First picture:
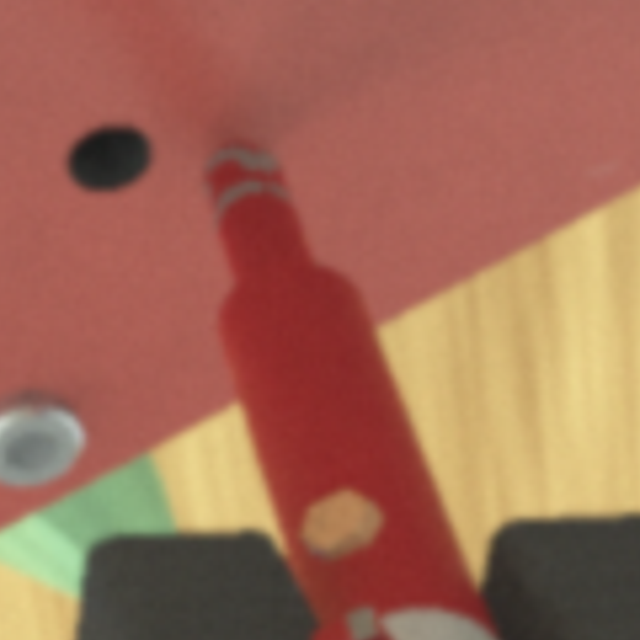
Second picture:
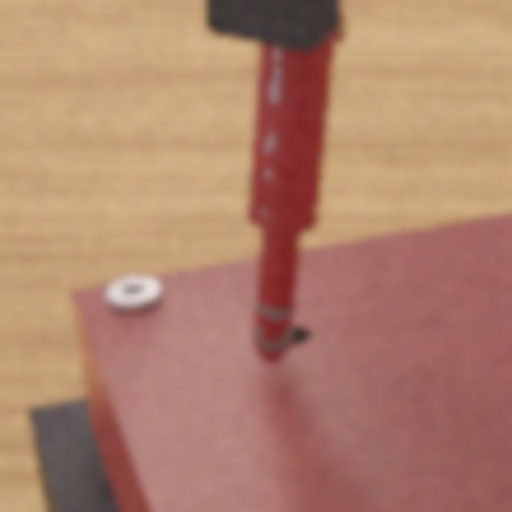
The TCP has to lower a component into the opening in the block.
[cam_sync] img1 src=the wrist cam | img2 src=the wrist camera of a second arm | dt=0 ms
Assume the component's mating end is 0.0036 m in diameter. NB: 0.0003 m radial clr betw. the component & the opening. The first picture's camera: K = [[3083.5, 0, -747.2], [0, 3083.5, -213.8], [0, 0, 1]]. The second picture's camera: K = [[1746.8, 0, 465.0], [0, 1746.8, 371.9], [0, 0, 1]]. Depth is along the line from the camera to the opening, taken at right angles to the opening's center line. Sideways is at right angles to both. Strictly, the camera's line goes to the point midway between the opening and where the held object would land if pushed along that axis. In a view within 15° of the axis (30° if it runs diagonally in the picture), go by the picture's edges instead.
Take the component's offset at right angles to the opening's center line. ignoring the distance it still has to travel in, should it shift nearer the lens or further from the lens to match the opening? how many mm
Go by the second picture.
further from the lens, 5.4 mm

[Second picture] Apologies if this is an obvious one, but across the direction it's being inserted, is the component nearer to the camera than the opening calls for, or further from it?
nearer

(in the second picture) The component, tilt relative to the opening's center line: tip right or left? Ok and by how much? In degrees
Left, 9°

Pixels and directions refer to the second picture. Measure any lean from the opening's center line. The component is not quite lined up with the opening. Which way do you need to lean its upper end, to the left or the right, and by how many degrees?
To the left, 9°

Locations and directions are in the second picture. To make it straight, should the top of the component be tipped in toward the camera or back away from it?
It should be tipped 5 degrees in toward the camera.

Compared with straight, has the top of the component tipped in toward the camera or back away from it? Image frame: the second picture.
It has tipped 5 degrees back away from the camera.
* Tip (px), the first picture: x=234, y=158
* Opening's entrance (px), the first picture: x=109, y=158
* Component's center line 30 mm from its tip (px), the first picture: x=378, y=569
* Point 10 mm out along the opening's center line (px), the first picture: x=171, y=297
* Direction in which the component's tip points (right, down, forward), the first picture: [0.10, -0.42, 0.90]
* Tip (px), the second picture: x=270, y=359
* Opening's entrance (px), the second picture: x=290, y=336
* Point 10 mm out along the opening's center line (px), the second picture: x=282, y=241
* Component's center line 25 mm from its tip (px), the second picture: x=293, y=95
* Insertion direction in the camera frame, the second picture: [0.02, 0.86, 0.51]
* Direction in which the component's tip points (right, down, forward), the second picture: [-0.12, 0.90, 0.41]
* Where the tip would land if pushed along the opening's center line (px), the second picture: x=271, y=366
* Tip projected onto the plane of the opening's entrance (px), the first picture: x=230, y=148

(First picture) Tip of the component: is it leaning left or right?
Right.

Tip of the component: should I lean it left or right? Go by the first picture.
Left.
